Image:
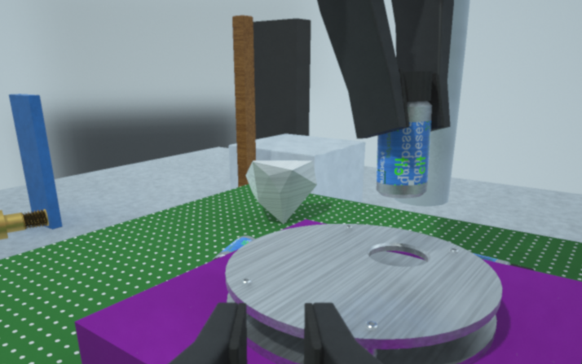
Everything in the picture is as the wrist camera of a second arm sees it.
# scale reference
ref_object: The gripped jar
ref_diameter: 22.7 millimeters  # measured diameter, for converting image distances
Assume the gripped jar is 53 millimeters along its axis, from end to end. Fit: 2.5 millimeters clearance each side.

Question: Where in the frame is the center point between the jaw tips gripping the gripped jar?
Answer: [403, 132]
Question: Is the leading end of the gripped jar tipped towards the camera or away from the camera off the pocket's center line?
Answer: Towards
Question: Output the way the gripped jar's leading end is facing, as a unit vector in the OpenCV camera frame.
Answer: [0.04, 0.96, 0.28]
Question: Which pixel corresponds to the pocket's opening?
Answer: [398, 254]
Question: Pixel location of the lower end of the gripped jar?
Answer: [401, 194]
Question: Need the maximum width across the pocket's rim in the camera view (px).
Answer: 59
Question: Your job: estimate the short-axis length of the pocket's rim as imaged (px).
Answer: 21
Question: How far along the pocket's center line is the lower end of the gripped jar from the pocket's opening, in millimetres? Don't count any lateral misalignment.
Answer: 29.8 mm
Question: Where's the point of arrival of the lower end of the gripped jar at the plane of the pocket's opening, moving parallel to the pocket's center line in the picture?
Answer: [395, 253]
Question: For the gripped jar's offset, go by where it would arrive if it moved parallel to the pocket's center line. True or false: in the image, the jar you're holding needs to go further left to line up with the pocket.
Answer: False
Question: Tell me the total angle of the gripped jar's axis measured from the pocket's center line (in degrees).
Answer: 4
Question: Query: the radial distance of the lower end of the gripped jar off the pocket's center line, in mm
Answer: 1.4
